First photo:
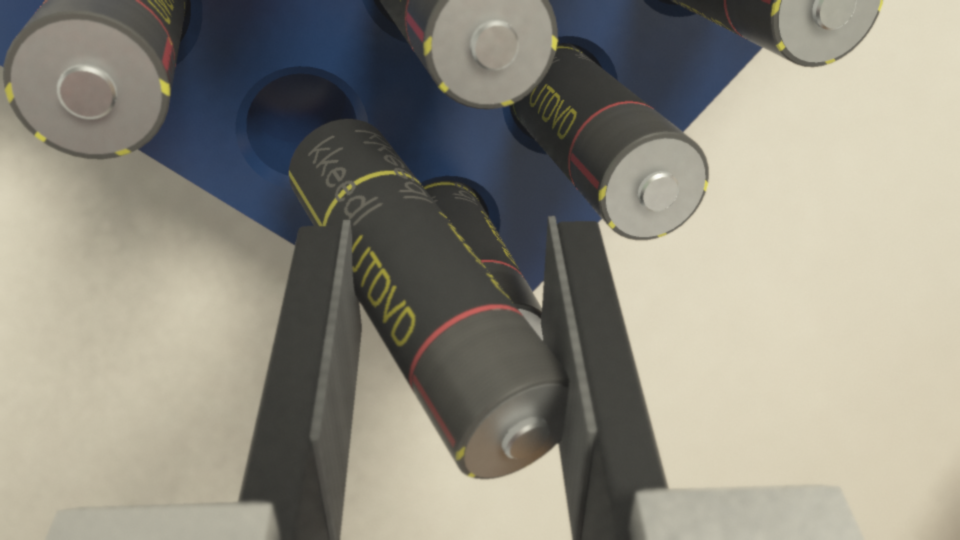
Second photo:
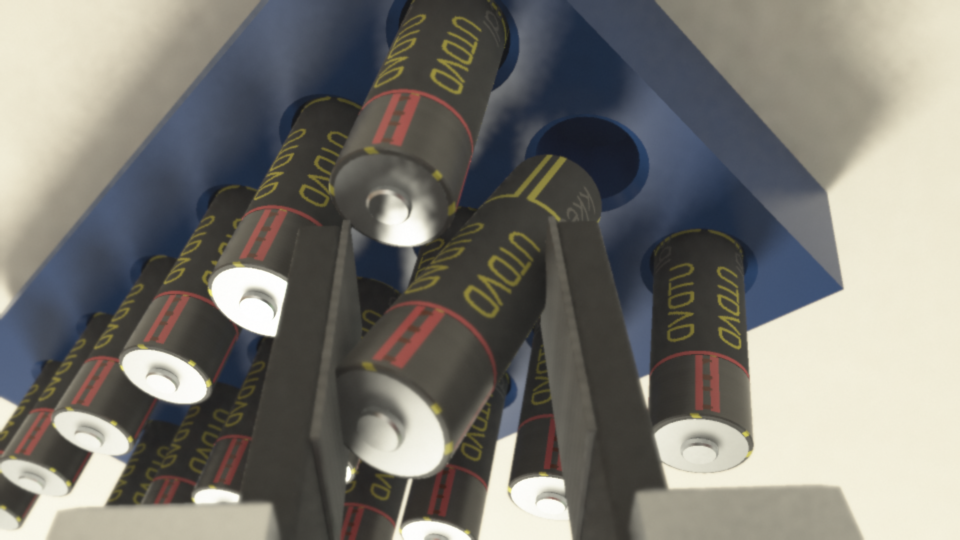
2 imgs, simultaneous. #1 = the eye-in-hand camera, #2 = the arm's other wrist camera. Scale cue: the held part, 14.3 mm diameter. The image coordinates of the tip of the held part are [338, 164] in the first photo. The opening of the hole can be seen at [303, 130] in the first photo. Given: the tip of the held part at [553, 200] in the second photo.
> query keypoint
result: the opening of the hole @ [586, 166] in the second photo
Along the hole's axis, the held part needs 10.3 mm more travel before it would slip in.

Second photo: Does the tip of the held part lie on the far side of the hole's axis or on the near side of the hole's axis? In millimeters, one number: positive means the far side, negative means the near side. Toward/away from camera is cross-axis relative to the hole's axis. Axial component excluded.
-1.2

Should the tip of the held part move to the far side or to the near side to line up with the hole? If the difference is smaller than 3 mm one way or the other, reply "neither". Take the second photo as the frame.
neither

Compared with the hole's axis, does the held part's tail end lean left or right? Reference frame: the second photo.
Left

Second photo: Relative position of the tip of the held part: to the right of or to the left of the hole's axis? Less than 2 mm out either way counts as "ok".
Left

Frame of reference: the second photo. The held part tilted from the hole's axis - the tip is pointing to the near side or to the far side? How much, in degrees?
Far side, 11°

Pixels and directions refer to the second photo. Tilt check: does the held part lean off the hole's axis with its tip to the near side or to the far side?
Far side
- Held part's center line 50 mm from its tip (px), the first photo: [522, 432]
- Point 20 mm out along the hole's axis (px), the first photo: [315, 187]
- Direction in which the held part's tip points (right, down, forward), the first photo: [-0.47, -0.62, 0.63]
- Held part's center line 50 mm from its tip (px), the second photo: [383, 425]
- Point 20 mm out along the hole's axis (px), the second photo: [573, 257]
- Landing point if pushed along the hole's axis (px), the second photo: [561, 156]
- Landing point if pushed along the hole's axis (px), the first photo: [331, 136]

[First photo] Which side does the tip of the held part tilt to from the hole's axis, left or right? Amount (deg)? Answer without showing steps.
Left, 12°

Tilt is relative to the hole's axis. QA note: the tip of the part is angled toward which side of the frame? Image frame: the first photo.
Left

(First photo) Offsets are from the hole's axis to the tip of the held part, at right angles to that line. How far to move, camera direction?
1.8 mm toward the camera.

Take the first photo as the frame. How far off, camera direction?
1.8 mm too far from the camera.
